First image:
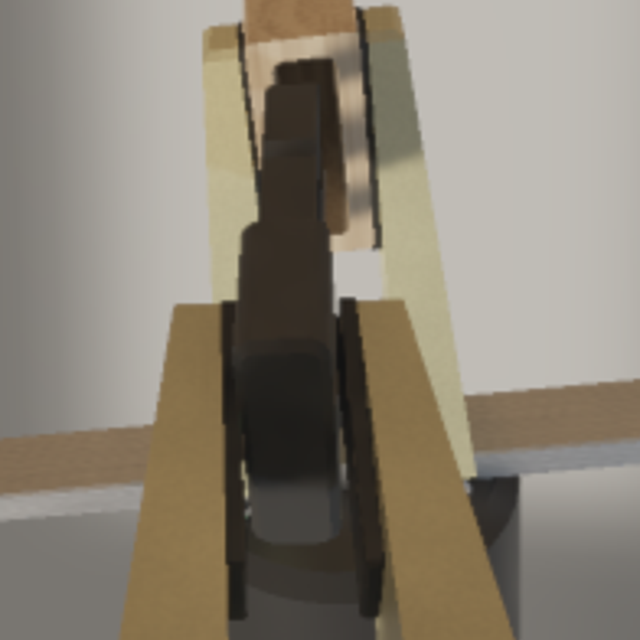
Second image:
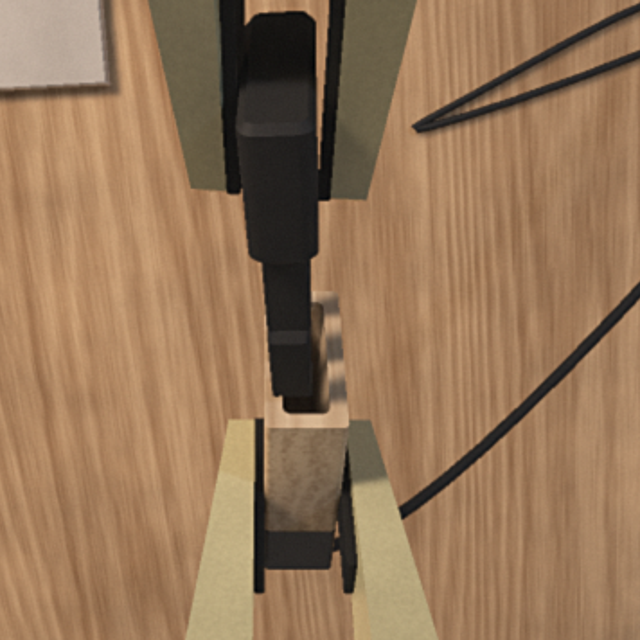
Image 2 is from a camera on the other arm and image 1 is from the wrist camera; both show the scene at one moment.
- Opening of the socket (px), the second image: [304, 354]
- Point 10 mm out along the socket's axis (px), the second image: [306, 310]
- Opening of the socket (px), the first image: [312, 152]
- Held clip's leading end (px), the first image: [297, 164]
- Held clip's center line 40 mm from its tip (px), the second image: [281, 125]
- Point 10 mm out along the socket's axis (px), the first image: [317, 201]
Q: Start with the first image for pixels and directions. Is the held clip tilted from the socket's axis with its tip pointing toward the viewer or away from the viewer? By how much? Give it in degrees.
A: 0 degrees
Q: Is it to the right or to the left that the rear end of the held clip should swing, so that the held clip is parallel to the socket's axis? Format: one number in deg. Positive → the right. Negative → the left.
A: 4
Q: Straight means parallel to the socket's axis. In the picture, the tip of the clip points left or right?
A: right
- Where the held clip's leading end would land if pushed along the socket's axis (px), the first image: [296, 153]
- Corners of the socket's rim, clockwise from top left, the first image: [270, 62], [336, 54], [351, 233], [291, 240]
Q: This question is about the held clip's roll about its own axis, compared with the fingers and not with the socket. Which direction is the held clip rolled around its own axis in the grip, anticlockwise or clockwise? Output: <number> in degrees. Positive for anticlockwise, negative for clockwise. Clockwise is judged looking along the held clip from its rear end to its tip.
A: 4
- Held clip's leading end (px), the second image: [292, 345]
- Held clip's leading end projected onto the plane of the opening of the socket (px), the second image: [292, 354]
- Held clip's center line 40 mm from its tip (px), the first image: [290, 394]
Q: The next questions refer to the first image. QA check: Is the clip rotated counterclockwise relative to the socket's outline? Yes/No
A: No
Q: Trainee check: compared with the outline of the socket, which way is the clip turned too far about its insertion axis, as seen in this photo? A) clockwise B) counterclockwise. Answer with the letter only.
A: A
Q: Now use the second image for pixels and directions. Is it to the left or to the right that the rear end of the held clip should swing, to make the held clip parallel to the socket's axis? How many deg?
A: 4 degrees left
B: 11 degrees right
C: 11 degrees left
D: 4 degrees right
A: D
